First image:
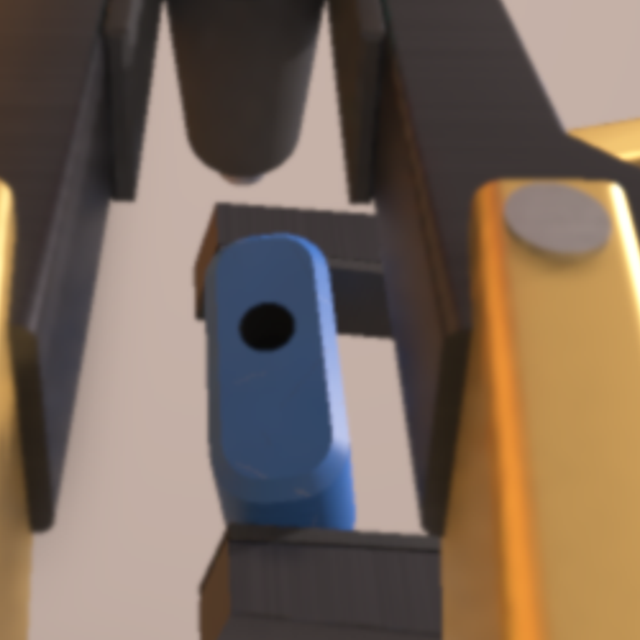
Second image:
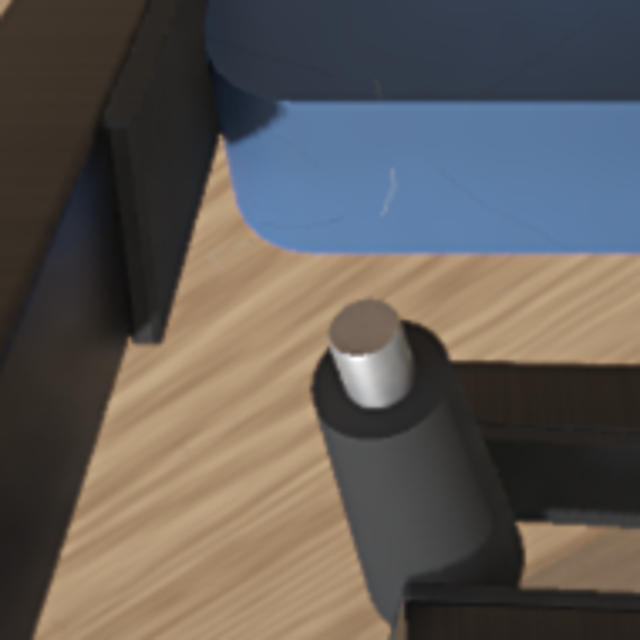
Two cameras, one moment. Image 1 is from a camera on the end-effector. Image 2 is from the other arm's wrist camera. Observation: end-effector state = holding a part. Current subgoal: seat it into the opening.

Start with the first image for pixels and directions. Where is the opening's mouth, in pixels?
(267, 326)
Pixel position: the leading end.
(242, 163)
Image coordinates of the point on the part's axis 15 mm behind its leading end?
(244, 73)
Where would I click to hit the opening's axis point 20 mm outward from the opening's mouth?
(248, 204)
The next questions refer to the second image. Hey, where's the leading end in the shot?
(363, 327)
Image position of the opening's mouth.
(440, 174)
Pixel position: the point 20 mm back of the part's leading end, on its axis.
(414, 475)
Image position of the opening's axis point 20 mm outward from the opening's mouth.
(444, 337)
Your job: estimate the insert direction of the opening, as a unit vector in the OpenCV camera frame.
[0.00, -0.69, -0.72]
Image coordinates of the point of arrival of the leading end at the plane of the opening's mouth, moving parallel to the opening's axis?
(347, 170)
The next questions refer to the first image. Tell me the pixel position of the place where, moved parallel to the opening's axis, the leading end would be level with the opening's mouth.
(260, 279)
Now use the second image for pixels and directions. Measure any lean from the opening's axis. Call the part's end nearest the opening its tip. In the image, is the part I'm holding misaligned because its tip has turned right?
No
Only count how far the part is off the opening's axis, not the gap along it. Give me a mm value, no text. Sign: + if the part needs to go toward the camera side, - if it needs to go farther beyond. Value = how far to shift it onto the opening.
0.9
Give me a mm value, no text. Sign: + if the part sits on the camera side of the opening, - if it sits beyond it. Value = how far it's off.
-0.9
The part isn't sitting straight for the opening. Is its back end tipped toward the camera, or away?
Toward
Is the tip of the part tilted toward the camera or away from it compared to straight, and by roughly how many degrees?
Away from the camera, 6.8°
